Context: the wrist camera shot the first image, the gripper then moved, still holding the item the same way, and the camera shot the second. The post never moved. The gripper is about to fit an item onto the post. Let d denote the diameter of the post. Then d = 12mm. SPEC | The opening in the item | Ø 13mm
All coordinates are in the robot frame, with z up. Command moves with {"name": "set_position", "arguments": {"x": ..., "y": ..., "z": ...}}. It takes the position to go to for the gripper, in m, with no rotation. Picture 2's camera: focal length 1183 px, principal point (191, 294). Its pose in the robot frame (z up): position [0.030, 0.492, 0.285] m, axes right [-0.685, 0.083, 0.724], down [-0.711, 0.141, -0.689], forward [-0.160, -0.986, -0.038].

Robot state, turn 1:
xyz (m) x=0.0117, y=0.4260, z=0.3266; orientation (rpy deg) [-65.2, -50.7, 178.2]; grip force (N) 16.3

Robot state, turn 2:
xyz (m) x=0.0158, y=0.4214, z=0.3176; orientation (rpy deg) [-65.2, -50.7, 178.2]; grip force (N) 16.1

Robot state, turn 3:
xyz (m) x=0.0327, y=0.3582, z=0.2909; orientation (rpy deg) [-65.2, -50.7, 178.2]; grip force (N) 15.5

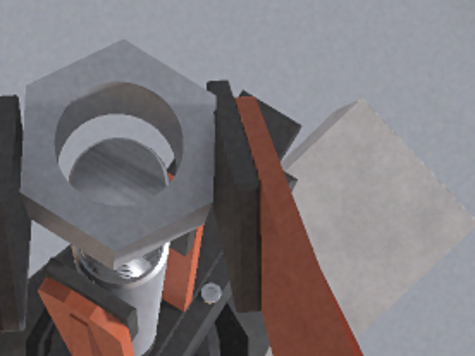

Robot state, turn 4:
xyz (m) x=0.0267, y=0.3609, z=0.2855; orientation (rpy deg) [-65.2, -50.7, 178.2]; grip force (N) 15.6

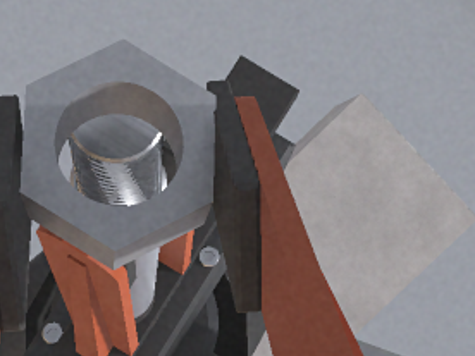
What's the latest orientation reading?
[-65.2, -50.7, 178.2]
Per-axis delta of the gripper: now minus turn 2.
x=0.0109, y=-0.0605, z=-0.0321
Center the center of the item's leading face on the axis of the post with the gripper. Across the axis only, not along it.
{"name": "set_position", "arguments": {"x": 0.0328, "y": 0.3582, "z": 0.2911}}
